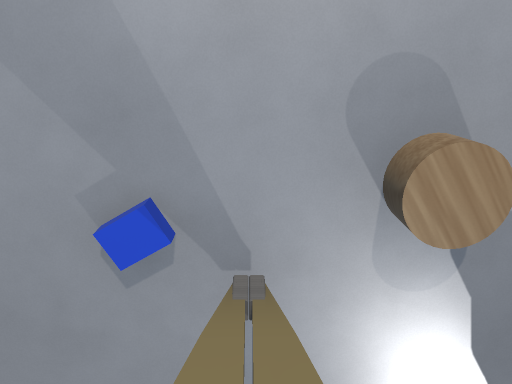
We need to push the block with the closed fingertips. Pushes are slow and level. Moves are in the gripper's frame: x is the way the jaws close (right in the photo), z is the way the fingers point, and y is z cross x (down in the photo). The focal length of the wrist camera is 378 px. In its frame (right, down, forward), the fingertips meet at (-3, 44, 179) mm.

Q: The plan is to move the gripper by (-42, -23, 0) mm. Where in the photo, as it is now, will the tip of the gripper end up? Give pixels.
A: (156, 240)

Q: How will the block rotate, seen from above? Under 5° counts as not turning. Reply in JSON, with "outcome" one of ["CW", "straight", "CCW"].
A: {"outcome": "CCW"}

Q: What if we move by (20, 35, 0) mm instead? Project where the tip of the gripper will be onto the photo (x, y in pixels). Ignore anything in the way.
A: (287, 345)

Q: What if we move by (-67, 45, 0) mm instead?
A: (116, 361)

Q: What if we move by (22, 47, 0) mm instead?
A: (291, 364)
